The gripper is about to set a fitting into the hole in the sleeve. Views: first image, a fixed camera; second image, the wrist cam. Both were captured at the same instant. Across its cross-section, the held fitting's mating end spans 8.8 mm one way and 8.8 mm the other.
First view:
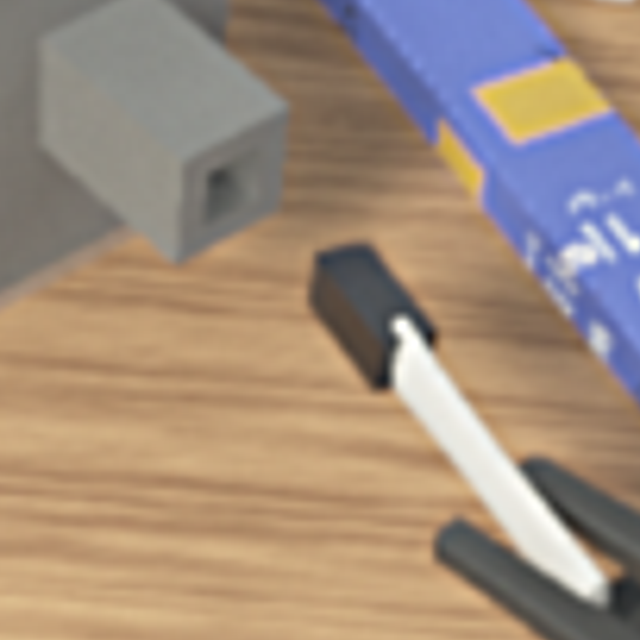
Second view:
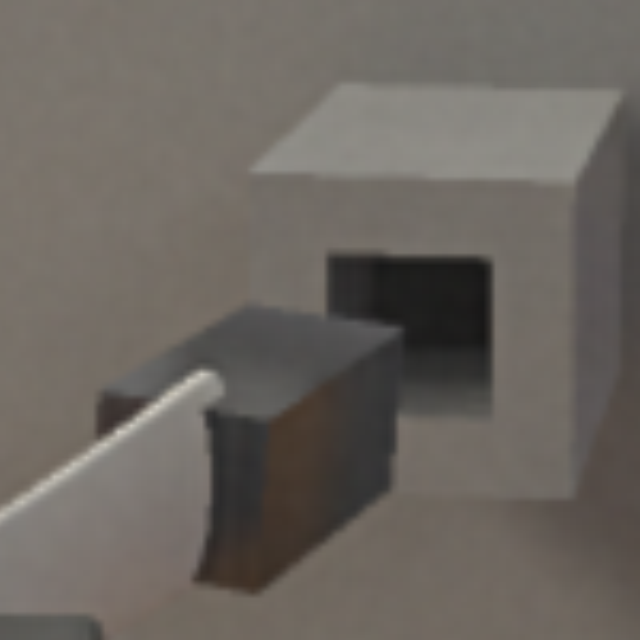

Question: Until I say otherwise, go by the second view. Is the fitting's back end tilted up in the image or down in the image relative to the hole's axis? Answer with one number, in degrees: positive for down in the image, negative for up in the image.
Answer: 0
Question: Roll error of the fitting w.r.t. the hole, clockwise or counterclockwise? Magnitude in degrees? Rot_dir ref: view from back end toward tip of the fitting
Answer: 4° clockwise
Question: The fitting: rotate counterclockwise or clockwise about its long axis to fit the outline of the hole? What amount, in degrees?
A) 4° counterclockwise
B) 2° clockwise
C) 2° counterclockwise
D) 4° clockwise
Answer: A
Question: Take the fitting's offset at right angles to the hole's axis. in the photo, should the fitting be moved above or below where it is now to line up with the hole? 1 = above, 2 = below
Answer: 2
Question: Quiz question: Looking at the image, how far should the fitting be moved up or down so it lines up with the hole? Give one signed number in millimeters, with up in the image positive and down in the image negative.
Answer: -2.6 mm
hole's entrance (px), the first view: [232, 187]
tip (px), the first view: [332, 266]
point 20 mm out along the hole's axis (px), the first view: [321, 265]
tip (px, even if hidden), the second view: [331, 388]
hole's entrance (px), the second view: [410, 337]
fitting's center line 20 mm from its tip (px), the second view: [185, 487]
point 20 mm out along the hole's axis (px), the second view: [356, 421]
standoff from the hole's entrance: 23.2 mm
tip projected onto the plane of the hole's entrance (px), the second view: [397, 293]
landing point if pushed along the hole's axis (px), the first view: [229, 175]
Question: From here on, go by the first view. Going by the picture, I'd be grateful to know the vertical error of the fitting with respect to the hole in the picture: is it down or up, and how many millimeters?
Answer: Up, 1.0 mm
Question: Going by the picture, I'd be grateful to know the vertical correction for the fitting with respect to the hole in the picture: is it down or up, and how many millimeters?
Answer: Down, 1.0 mm
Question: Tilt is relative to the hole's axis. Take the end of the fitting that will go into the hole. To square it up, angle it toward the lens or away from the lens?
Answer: Toward the lens
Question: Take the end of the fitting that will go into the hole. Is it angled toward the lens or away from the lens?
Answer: Away from the lens
